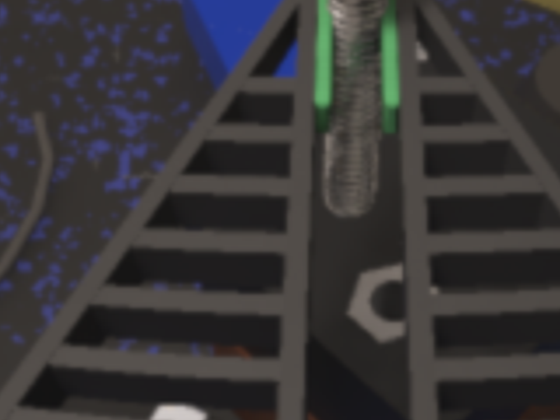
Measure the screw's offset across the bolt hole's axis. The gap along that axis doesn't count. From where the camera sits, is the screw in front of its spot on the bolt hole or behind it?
behind
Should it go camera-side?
Yes.
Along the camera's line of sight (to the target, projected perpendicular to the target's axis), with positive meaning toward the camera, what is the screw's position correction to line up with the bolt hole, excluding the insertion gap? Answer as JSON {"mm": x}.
{"mm": 5}
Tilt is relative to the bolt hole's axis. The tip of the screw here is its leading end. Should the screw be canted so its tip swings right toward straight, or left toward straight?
Right
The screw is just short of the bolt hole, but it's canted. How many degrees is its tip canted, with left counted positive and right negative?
+2°
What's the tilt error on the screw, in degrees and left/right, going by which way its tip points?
2° left
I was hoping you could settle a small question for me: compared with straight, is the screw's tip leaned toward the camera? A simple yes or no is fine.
Yes
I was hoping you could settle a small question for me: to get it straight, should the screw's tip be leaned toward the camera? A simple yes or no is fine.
No
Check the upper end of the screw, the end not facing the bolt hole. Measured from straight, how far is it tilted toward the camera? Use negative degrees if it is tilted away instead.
-4°
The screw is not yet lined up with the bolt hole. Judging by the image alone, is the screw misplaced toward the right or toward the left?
Toward the left
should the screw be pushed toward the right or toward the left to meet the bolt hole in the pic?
toward the right
